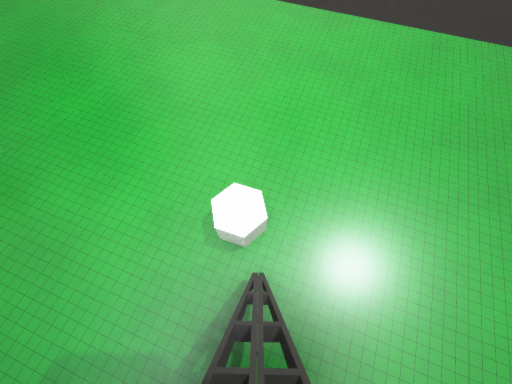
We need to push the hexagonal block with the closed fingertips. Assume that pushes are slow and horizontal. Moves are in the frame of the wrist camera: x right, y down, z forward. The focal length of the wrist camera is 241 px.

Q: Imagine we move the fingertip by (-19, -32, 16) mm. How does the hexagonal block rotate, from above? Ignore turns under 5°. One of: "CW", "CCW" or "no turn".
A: CW
